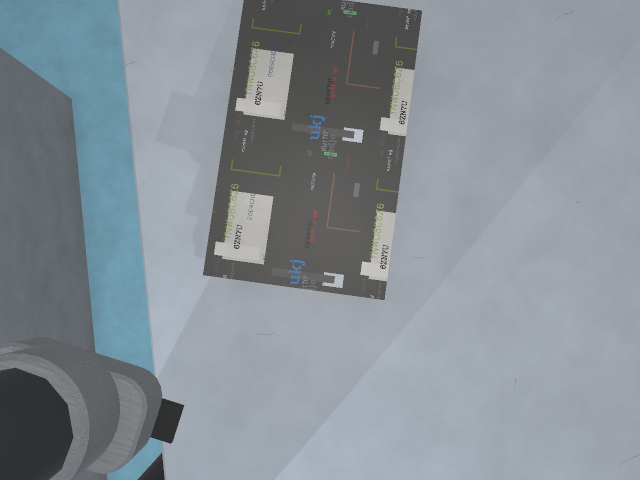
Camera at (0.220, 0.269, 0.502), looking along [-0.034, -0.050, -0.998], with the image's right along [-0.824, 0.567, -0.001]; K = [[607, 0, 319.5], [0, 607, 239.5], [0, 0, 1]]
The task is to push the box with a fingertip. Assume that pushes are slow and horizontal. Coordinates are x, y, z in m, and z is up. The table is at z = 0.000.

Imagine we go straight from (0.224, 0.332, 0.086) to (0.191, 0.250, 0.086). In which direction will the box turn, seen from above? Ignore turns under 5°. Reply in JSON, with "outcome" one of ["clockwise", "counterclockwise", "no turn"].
{"outcome": "no turn"}
